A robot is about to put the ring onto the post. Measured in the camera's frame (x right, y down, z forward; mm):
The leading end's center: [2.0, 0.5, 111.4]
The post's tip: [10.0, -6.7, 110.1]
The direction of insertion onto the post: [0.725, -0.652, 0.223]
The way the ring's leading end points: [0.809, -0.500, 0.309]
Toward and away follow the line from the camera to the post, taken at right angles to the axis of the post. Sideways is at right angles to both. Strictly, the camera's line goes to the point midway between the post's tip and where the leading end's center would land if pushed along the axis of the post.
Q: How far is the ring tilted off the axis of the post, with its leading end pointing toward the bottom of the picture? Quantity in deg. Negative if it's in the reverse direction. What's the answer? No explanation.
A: +10
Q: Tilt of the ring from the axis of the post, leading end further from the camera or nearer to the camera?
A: further
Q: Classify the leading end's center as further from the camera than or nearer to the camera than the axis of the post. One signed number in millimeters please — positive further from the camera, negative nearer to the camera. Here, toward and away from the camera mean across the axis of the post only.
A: +3.6
